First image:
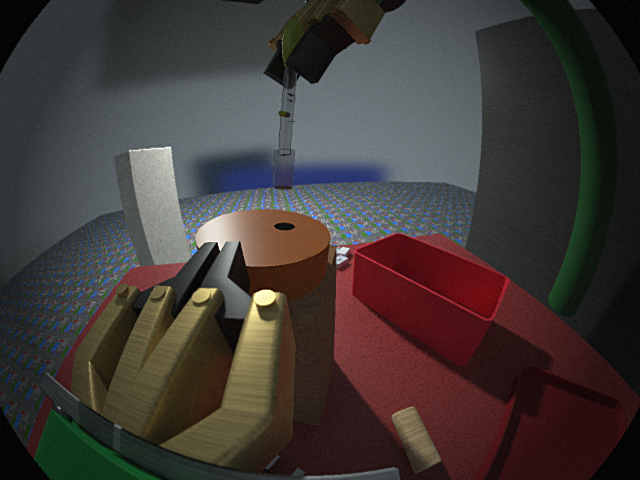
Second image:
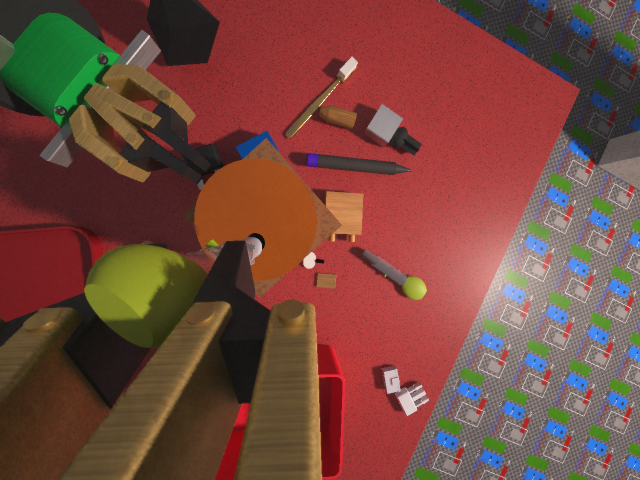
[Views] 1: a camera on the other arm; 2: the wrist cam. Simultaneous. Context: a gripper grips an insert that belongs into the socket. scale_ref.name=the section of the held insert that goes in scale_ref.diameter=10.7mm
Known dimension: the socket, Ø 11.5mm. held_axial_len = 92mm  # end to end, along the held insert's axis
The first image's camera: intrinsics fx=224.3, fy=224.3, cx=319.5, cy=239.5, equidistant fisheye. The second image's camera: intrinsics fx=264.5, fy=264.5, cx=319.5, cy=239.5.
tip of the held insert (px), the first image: x=282, y=187
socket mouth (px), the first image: x=284, y=226
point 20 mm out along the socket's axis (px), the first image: x=285, y=190
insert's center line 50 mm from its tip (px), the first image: x=289, y=93
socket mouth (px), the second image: x=255, y=242
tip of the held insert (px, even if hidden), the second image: x=251, y=247
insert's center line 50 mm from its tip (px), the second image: x=214, y=266
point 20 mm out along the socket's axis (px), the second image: x=246, y=247
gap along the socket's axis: 21.2 mm
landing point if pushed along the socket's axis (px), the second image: x=260, y=242
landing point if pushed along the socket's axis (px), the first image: x=281, y=224
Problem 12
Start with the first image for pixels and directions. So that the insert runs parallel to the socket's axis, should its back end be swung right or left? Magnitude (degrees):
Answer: right, 0.3°
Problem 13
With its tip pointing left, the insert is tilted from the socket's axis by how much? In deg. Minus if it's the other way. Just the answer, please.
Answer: -0.3
